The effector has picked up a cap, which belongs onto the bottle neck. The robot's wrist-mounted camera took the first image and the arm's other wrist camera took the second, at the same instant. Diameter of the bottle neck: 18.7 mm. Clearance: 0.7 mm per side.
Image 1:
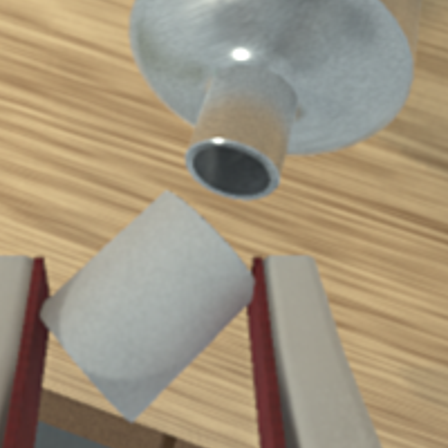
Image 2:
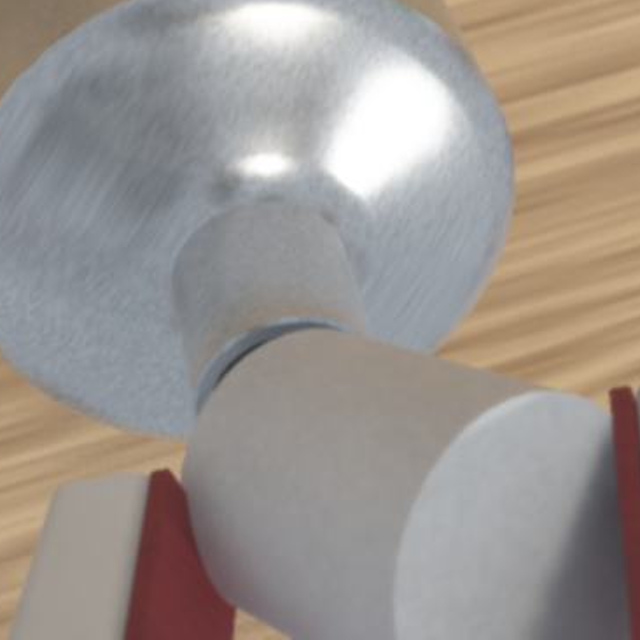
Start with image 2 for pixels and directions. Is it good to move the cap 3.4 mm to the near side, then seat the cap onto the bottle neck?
Not yet. That move goes the wrong way. Tilt the cap's rear end 28° left and 21° to the far side, pivoting on its leading end. Move the cap 3.4 mm to the far side. Then guide it straight on.
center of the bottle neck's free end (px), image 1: x=231, y=172
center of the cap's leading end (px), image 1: x=211, y=240
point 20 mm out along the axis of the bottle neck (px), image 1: x=203, y=264
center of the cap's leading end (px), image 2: x=304, y=471
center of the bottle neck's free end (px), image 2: x=290, y=398
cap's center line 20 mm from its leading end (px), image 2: x=443, y=528
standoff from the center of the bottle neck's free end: 13.4 mm
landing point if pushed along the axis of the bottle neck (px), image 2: x=280, y=372
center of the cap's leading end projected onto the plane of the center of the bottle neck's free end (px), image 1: x=228, y=181

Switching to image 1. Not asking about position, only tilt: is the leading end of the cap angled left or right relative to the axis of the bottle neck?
right

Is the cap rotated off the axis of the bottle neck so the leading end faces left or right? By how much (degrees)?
right, 29°
